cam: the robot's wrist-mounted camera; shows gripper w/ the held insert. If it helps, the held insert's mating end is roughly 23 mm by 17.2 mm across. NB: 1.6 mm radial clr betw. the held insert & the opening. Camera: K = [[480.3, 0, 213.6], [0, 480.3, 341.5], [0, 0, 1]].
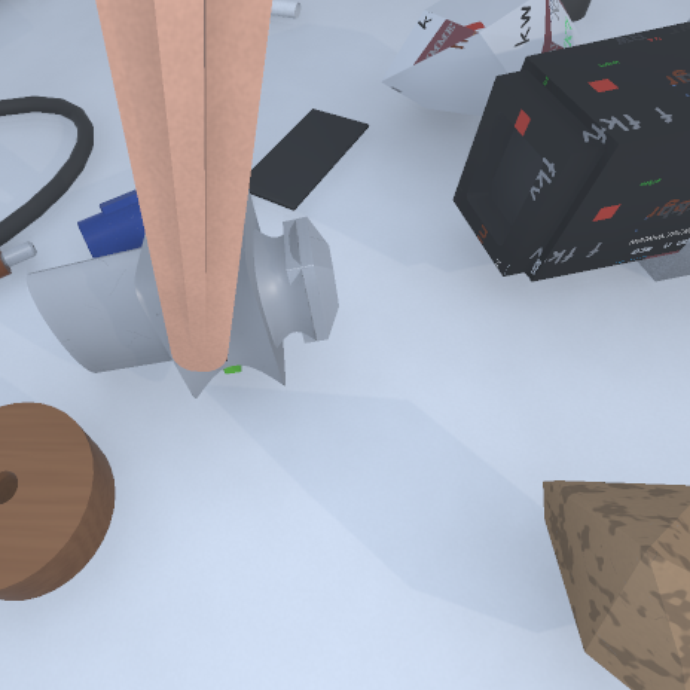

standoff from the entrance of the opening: 47 mm
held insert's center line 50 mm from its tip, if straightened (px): (119, 319)
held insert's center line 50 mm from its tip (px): (132, 314)
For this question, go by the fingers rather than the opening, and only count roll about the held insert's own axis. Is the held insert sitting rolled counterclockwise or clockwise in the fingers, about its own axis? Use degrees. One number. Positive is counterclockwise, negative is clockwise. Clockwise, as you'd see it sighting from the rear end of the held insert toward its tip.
-1
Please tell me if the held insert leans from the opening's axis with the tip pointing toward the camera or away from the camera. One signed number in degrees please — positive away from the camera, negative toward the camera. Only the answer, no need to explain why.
-13
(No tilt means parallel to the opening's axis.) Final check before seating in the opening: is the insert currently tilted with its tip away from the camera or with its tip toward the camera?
It is tilted with its tip 13° toward the camera.
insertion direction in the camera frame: [0.98, -0.20, -0.03]
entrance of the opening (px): (499, 181)
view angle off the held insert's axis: 89 degrees
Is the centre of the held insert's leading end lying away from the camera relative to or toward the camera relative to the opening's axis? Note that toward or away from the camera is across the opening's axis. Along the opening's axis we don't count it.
toward
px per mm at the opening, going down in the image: 4.1
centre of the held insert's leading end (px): (334, 276)
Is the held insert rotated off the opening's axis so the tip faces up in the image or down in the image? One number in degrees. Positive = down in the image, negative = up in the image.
0
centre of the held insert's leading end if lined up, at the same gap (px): (312, 220)
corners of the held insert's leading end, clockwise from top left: (328, 245), (333, 269), (339, 306), (334, 282)
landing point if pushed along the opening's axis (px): (541, 234)
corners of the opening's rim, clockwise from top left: (498, 109), (545, 161), (500, 248), (465, 197)
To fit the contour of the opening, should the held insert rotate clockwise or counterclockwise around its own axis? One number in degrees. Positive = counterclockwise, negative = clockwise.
-10
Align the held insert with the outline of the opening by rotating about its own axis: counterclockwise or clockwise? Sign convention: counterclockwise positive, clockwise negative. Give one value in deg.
-10
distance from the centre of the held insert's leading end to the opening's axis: 19 mm
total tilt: 13 degrees
